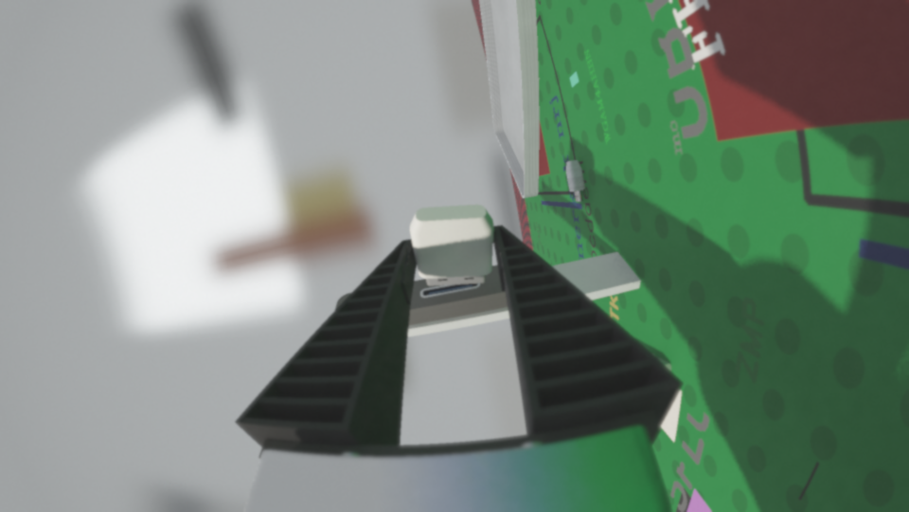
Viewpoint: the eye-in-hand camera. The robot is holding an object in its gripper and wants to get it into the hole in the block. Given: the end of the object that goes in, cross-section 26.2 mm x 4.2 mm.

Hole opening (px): (450, 288)
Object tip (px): (456, 281)
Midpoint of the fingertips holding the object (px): (453, 242)
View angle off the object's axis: 38°
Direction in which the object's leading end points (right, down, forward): [0.05, 0.67, 0.74]
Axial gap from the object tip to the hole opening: 7 mm
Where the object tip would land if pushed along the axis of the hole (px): (458, 292)
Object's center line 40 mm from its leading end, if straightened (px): (438, 200)

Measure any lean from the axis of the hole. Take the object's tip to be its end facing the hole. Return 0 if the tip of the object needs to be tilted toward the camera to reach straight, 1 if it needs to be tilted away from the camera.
0

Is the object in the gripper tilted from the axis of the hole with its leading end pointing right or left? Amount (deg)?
Left, 5°

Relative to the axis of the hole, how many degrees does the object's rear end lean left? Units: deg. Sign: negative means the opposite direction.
-5

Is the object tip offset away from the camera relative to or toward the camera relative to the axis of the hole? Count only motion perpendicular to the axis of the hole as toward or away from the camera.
Toward

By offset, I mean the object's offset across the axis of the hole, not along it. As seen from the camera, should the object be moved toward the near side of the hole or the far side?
far

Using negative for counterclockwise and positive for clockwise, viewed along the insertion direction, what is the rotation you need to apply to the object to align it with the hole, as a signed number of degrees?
-5°

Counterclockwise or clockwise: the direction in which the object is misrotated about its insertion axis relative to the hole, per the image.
clockwise
